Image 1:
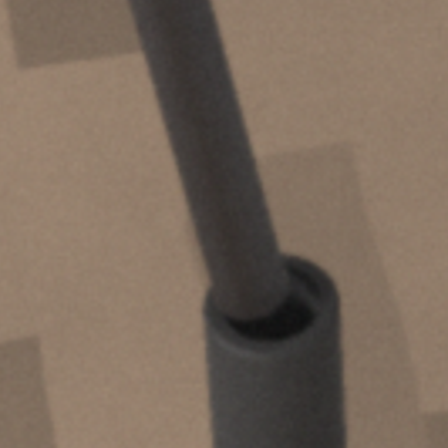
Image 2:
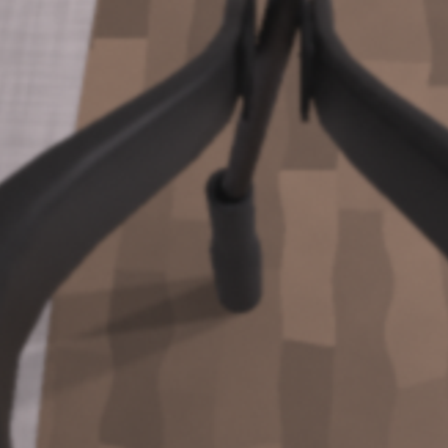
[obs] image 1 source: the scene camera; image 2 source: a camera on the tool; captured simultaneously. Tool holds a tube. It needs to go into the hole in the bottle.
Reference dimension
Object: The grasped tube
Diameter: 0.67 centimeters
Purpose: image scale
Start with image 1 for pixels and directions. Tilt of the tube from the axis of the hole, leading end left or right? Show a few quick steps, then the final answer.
Leading end at (251,289)
30 mm back along its center line: (192,81)
If it were straight, that would be at (237,66)
The difference has a component of 45.5 px left
At about 11.85 px/mm, that's 45.5 / 11.85 = 3.8 mm
Its back end leans asin(3.8 / 30) = 7° that way, so its leading end points right
Final answer: Right
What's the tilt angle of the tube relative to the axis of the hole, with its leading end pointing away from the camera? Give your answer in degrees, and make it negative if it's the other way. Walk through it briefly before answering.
If it were straight, the tube would be seen about 39° from end-on
It's seen about 38° from end-on
Its back end leans 39 - 38 = 1° closer to the camera, so its leading end points farther from the camera
Final answer: 1
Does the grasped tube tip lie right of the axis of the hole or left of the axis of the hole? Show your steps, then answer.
Leading end at (251,289), hole at (271,303)
Gap along the axis ≈ 2.4 mm
Pushed straight in, it lands at (252,306)
Its miss has a component of 18.8 px left
Scale that way ≈ 11.31 px/mm
Offset = 18.8 / 11.31 = 1.7 mm
Final answer: Left
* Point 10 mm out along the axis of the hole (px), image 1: (267,231)
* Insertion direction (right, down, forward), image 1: [-0.07, 0.73, 0.68]
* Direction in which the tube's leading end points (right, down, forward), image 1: [0.05, 0.69, 0.73]
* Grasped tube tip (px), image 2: (236,185)
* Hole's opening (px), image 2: (229,188)
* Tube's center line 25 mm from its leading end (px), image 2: (248,141)
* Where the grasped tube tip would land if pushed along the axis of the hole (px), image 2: (236,188)
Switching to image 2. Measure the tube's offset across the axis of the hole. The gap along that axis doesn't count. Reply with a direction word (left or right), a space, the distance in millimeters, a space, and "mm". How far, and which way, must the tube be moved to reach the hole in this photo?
left 1.7 mm
